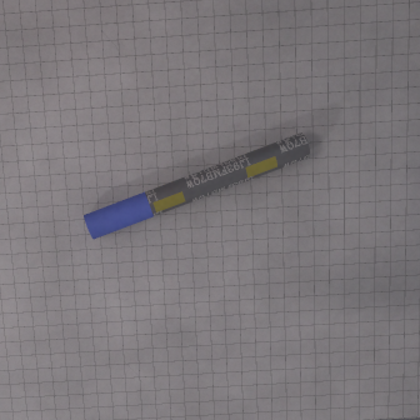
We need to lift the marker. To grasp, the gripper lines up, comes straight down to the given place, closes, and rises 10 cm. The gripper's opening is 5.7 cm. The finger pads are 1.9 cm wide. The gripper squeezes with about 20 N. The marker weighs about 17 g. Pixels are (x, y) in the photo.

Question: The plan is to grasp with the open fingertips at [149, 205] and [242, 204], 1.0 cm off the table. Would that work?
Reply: No
